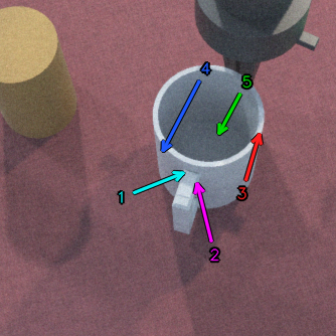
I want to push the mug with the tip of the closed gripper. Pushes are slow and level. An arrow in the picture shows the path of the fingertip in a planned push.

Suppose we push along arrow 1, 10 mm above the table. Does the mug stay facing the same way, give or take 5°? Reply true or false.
true
